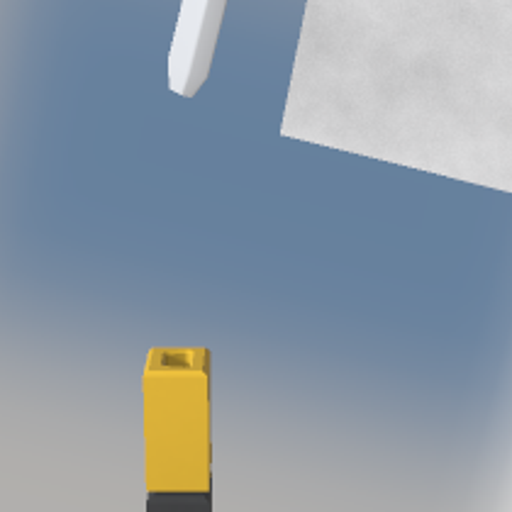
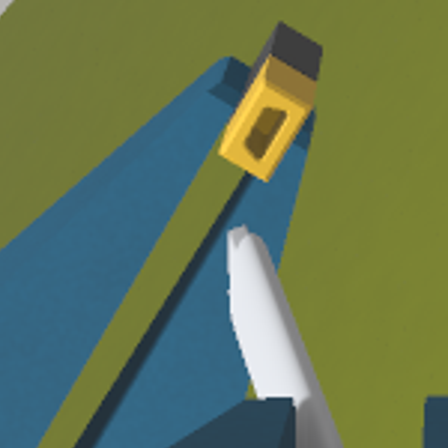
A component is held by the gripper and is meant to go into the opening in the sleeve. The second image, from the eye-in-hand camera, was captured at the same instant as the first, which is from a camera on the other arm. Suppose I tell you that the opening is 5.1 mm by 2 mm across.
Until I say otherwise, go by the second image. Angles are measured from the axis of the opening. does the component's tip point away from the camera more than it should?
no
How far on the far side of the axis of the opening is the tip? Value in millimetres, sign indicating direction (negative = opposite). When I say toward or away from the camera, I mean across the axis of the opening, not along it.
3.8
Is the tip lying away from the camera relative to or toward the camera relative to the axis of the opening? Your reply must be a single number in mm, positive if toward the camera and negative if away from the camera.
-3.8
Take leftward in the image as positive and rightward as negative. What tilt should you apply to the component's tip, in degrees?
-15°
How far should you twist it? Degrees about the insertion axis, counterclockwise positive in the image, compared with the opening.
-30
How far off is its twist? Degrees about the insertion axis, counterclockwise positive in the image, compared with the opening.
+30
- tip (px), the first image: (180, 92)
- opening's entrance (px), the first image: (177, 358)
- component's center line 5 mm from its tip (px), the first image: (197, 24)
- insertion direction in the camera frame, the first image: [-0.01, 0.93, 0.37]
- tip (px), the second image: (233, 241)
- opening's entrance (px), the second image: (265, 132)
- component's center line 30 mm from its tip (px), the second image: (300, 427)
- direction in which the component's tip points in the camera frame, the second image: [-0.26, -0.52, 0.81]
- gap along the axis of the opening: 20.9 mm
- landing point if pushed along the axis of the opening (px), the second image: (251, 171)
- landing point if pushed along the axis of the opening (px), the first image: (185, 370)
